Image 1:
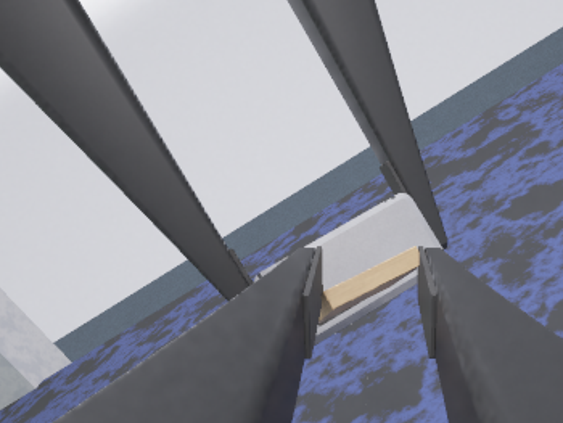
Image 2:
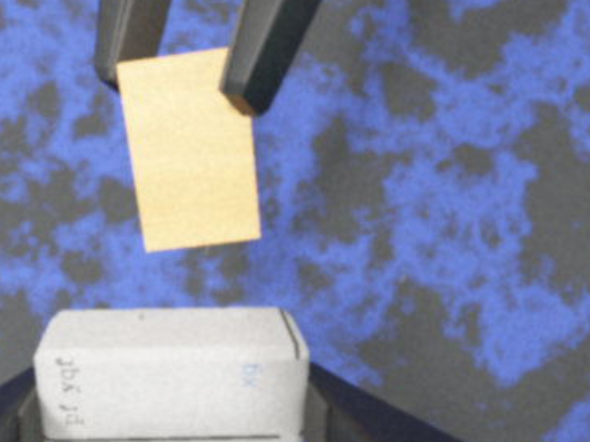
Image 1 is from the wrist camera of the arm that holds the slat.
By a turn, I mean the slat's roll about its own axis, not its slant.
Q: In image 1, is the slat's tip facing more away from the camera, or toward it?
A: Away
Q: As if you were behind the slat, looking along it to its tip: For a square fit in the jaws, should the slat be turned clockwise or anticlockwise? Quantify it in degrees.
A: Clockwise, 28°
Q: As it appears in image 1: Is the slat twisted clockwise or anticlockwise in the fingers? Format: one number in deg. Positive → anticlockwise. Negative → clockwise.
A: +28
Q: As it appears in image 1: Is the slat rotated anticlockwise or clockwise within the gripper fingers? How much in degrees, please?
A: Anticlockwise, 28°
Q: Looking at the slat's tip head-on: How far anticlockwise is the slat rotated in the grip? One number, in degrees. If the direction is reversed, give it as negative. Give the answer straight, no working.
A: -28
